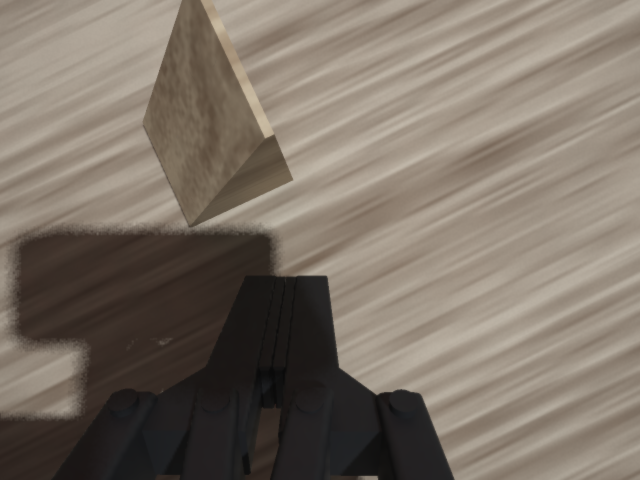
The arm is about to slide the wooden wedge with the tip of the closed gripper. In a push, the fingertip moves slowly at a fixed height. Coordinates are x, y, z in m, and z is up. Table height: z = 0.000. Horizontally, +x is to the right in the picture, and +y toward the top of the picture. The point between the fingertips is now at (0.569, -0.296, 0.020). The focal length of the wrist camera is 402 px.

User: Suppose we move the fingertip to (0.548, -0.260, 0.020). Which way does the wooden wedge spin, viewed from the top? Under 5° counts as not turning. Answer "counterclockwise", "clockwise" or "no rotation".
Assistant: clockwise
